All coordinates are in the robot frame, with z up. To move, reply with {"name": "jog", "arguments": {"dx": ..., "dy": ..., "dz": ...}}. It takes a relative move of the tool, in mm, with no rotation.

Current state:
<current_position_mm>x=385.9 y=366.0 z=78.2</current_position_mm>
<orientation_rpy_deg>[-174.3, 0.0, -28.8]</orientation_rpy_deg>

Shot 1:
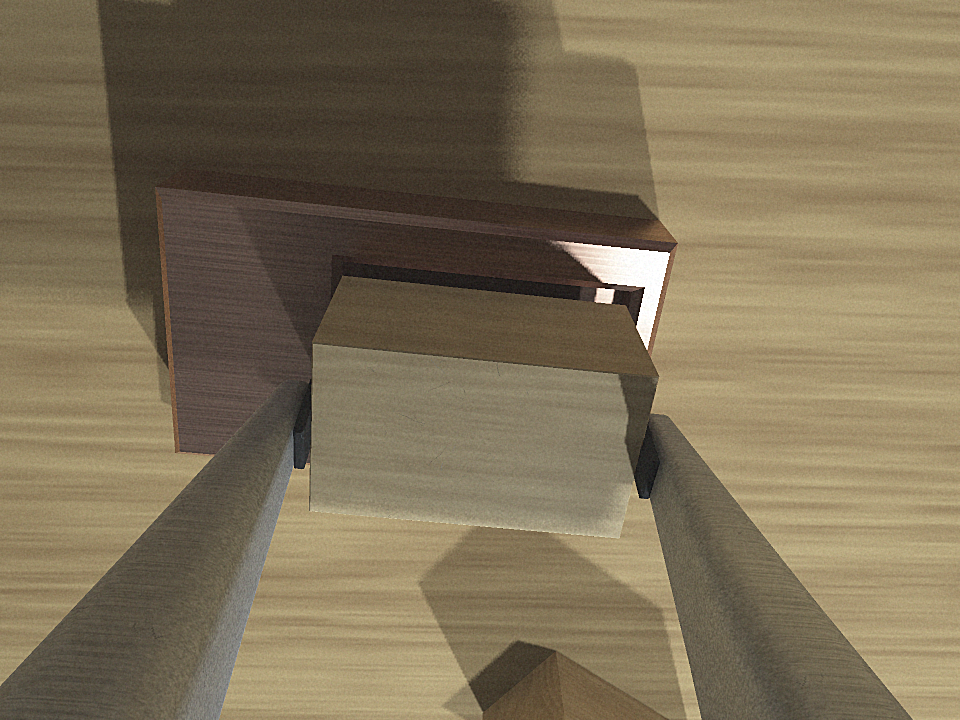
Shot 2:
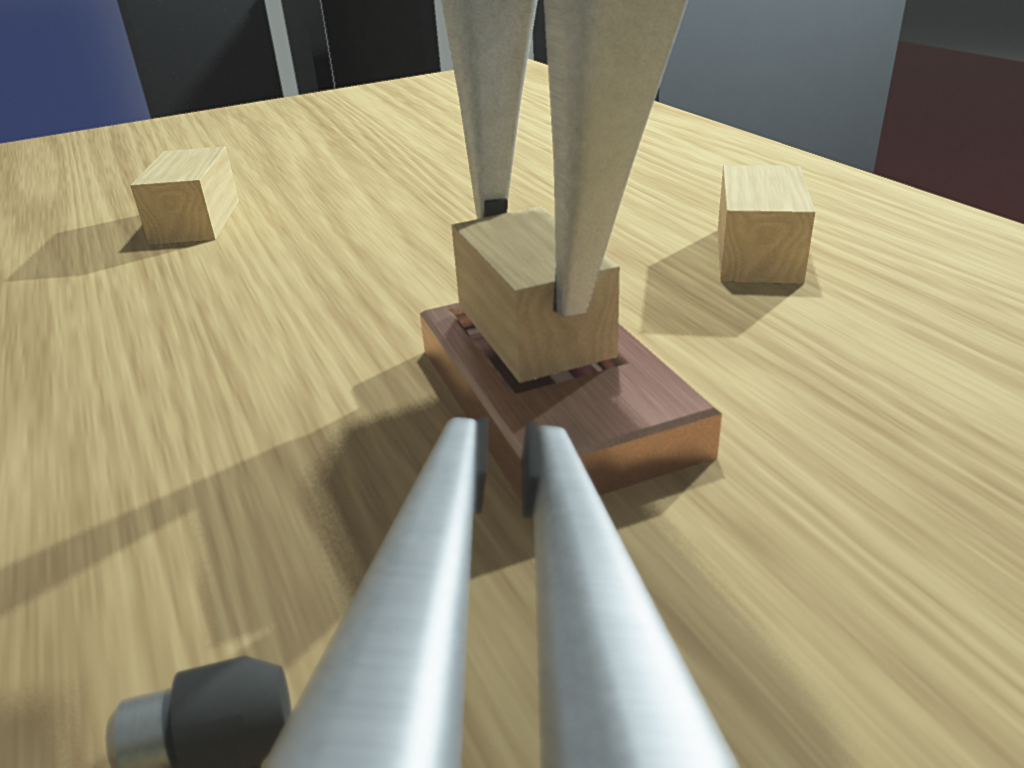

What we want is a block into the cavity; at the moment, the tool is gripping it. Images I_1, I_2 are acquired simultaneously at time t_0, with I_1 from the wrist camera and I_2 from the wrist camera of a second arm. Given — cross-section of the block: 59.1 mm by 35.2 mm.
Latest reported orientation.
[-174.3, 0.0, -28.8]
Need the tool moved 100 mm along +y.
{"name": "jog", "arguments": {"dx": 0.0, "dy": 100.0, "dz": 0.0}}
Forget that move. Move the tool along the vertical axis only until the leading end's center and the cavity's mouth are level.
{"name": "jog", "arguments": {"dx": 0.0, "dy": 0.0, "dz": -2.0}}
